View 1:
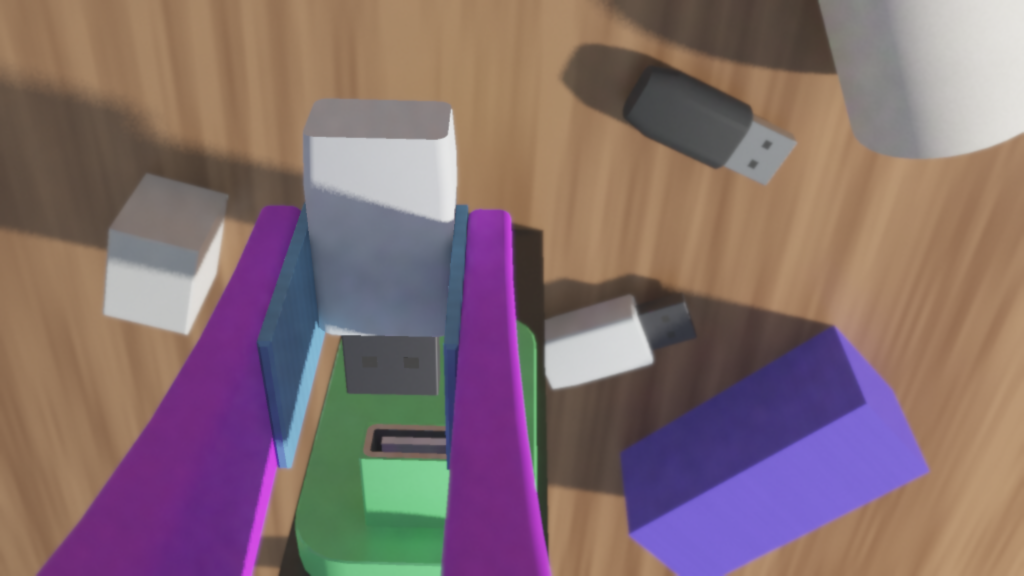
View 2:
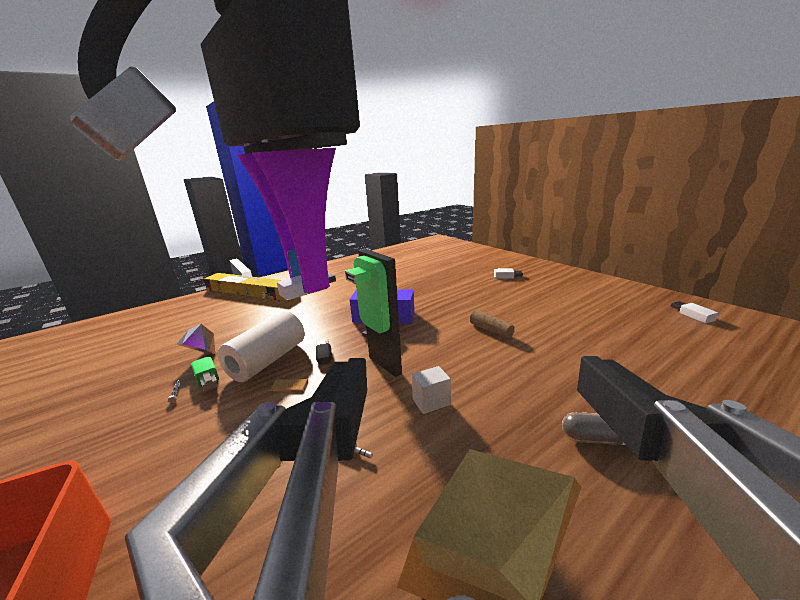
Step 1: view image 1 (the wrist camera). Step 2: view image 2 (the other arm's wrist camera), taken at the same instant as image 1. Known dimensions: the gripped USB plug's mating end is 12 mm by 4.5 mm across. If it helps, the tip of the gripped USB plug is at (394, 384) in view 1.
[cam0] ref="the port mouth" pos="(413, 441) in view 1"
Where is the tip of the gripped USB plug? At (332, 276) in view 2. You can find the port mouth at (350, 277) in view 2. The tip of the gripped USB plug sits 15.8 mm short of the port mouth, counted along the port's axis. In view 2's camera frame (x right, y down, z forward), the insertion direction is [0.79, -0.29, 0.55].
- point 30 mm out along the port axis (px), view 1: (405, 273)
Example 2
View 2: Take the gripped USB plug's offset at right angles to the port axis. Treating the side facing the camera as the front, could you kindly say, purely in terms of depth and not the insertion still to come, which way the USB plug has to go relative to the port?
Toward the back
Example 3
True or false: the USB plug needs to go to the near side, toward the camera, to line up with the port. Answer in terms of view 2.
False
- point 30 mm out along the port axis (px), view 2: (314, 288)
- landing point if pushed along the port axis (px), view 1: (399, 468)
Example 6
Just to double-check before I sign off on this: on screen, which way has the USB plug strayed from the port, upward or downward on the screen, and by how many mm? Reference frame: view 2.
Upward, 4 mm
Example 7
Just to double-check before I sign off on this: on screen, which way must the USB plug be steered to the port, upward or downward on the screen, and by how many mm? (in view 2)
Downward, 4 mm
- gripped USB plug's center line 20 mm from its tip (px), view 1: (387, 258)
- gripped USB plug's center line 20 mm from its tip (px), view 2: (307, 283)
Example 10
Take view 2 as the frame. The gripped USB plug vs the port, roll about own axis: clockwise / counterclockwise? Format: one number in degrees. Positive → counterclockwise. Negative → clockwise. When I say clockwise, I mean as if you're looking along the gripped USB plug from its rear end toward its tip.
+1
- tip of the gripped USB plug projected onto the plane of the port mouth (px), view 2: (350, 271)
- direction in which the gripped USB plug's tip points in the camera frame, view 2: [0.79, -0.29, 0.54]
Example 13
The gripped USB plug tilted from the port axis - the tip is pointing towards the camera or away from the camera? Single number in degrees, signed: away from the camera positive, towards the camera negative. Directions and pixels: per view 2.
0
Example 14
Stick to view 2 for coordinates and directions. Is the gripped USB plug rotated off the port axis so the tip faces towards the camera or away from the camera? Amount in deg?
0 deg
